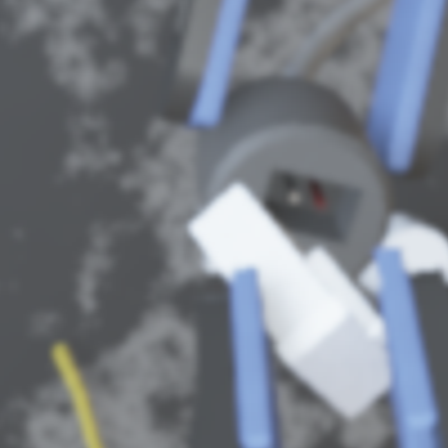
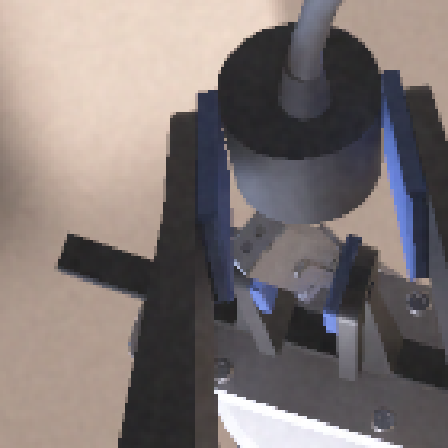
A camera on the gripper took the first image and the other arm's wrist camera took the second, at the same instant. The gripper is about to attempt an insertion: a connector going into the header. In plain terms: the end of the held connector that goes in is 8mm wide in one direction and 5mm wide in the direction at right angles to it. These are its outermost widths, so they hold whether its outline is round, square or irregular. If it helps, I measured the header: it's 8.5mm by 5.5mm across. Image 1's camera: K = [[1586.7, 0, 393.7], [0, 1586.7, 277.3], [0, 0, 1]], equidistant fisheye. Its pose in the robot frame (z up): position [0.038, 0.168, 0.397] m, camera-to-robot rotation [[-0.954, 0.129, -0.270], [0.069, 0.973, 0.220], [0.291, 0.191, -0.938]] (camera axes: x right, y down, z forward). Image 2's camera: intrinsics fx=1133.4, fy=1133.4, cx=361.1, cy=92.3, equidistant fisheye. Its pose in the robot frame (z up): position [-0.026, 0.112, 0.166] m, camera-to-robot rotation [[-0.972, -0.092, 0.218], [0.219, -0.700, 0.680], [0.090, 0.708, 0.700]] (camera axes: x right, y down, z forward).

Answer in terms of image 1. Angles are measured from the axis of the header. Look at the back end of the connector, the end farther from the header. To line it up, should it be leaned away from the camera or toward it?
Toward it
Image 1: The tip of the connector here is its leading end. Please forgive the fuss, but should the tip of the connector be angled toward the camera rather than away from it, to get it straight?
No
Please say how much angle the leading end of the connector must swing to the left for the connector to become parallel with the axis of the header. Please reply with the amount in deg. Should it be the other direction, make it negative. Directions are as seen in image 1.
-17
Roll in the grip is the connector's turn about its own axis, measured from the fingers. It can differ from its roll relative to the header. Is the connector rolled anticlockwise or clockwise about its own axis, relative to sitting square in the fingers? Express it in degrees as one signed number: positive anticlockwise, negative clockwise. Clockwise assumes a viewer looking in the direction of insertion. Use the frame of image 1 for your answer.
26
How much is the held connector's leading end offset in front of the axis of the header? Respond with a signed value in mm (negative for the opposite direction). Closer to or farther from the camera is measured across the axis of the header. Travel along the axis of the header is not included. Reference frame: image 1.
5.6
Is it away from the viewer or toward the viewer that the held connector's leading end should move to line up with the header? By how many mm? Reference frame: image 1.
Away, 5.6 mm
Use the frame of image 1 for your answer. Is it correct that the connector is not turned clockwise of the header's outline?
No
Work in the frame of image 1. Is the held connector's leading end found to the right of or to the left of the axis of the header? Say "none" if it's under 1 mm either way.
Left
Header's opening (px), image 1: (309,206)
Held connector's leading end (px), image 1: (238,228)
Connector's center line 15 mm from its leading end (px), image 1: (329,343)
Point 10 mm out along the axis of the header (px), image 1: (325,250)
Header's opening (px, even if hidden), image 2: (312,170)
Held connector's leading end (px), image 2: (253,239)
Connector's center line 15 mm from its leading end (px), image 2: (308,260)
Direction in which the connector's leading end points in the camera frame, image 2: [-0.41, -0.30, -0.86]
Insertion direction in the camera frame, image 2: [-0.01, -0.53, -0.85]
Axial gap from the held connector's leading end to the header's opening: 13.5 mm
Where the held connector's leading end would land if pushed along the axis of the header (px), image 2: (241,190)
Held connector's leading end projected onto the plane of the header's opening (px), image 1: (225,170)
